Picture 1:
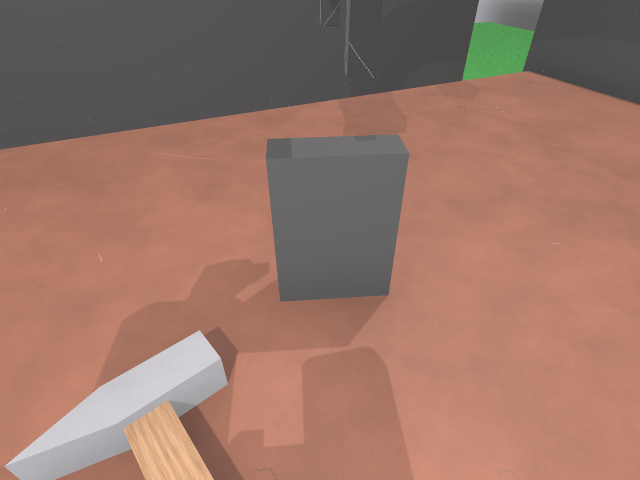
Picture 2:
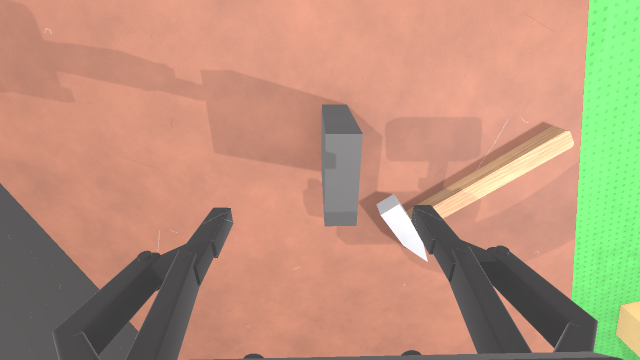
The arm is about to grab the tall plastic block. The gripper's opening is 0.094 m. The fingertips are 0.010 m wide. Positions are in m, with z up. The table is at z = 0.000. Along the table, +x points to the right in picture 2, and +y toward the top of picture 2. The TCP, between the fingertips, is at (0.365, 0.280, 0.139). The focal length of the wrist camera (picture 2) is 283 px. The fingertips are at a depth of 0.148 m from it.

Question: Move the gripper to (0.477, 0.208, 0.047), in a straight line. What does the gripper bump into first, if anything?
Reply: The tall plastic block

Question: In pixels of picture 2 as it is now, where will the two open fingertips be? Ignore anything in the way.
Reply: (388, 226) and (489, 225)

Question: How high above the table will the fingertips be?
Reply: 0.047 m

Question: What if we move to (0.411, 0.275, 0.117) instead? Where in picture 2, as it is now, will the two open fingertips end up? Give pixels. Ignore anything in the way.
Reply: (320, 201) and (474, 199)

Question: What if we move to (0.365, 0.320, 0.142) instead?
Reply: (219, 143) and (425, 141)

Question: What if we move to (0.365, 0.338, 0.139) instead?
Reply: (213, 101) and (429, 100)

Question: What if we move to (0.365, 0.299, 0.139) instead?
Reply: (227, 182) and (417, 180)

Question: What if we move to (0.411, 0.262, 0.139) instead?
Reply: (320, 243) and (489, 240)

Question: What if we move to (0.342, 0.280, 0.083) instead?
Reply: (219, 172) and (353, 170)

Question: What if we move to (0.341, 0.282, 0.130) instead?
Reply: (191, 203) and (363, 201)
